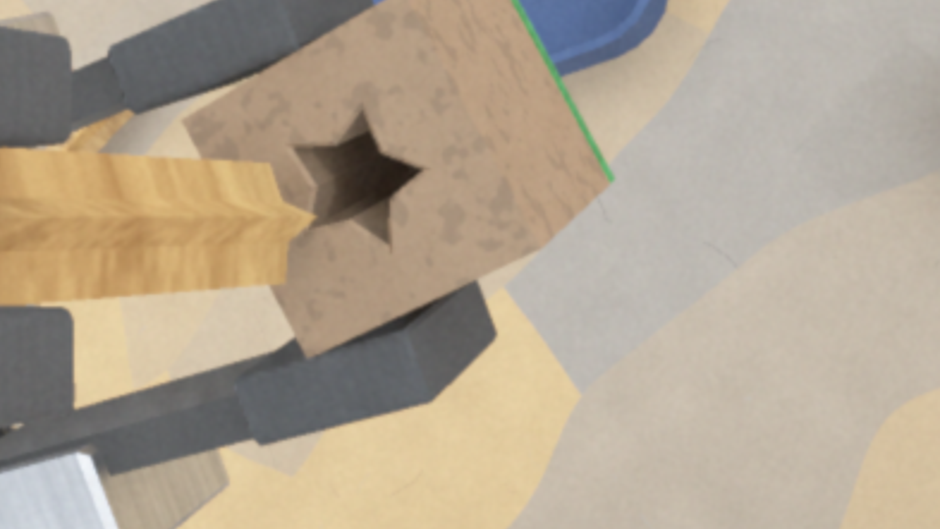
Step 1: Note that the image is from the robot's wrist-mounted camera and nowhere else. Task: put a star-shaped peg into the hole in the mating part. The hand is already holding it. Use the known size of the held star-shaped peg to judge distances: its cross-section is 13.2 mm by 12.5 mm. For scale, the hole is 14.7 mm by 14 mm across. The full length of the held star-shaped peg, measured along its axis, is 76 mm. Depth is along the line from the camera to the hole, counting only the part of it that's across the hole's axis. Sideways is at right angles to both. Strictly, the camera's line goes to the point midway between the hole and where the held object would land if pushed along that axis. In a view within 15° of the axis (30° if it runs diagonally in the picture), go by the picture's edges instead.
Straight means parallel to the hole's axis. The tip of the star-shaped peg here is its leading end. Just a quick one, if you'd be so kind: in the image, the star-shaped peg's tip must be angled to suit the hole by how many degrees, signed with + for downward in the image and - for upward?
-12°

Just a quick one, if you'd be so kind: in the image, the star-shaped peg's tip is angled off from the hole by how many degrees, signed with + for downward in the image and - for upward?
+12°

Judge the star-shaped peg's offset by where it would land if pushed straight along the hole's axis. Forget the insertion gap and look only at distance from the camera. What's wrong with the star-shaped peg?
Too far from the camera.

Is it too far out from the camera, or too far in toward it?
Too far out from the camera, 11.3 mm.

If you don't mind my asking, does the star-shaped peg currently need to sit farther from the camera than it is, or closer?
closer
